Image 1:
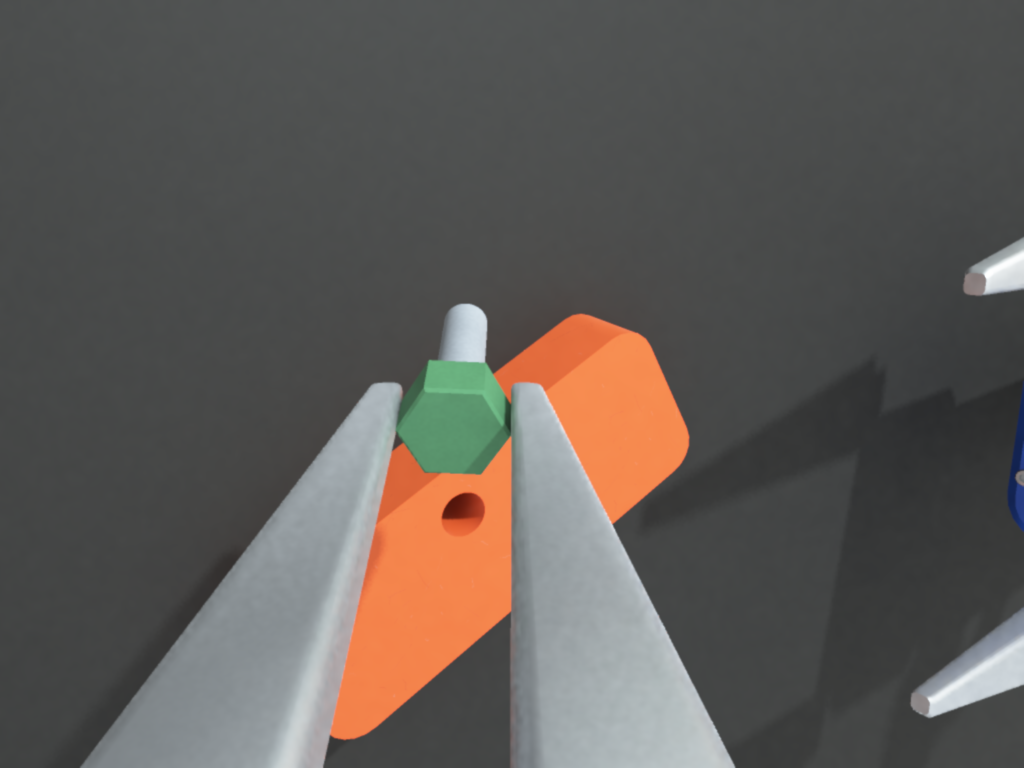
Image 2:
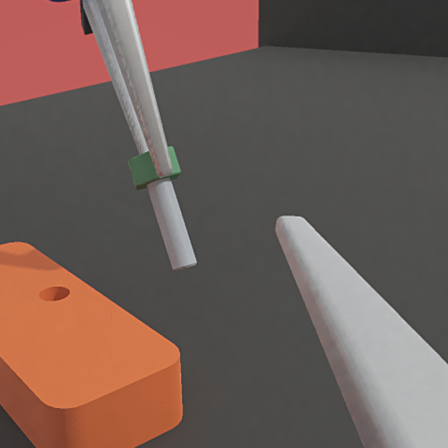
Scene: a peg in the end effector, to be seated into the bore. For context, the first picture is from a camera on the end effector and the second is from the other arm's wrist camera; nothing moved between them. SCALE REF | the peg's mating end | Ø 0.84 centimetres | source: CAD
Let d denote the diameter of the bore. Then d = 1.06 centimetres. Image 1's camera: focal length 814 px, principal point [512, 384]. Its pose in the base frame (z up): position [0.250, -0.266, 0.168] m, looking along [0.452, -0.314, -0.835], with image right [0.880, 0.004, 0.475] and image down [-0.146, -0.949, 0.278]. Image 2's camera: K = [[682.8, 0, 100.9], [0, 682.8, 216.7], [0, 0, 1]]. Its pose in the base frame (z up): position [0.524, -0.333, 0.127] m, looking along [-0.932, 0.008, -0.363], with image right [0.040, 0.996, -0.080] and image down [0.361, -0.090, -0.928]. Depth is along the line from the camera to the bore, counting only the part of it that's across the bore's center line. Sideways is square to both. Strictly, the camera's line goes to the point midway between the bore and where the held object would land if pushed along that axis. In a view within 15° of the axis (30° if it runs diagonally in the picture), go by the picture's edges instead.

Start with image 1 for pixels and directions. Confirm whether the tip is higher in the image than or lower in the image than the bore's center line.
Higher
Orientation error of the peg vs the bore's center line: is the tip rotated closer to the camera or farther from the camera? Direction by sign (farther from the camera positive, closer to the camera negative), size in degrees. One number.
14
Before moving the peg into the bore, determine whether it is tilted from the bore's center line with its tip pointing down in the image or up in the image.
Up
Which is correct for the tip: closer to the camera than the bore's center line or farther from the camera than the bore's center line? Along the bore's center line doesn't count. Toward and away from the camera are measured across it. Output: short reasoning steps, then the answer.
Image 1: tip at [466, 321], bore at [463, 514]
Image 2: tip at [185, 268], bore at [54, 293]
Let g be the gap along the axis, d the offset away from image 1's camera, and s the offset downward in image 1
s ≈ -32.5 mm
In image 1 it looks -25.9 mm out along the axis: 0.59 g + 0.8 d + 0.12 s = -25.9
In image 2 it looks 3.0 mm out along the axis: 0.89 g - 0.31 d + 0.33 s = 3.0
Solving: g = 4.6 mm, d = -30.9 mm
Final answer: Closer
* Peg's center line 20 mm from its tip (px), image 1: [460, 370]
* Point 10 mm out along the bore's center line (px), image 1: [483, 534]
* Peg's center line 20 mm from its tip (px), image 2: [167, 211]
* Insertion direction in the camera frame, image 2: [0.08, 0.93, 0.36]
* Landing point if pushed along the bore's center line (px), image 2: [185, 280]
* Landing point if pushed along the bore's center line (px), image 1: [456, 316]
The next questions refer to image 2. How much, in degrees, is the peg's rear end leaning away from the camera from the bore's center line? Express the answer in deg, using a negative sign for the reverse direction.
28
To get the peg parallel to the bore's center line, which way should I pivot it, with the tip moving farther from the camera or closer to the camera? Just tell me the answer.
Farther
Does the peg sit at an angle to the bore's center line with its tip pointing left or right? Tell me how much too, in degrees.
12 degrees right
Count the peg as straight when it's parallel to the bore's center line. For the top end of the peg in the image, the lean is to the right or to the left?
left
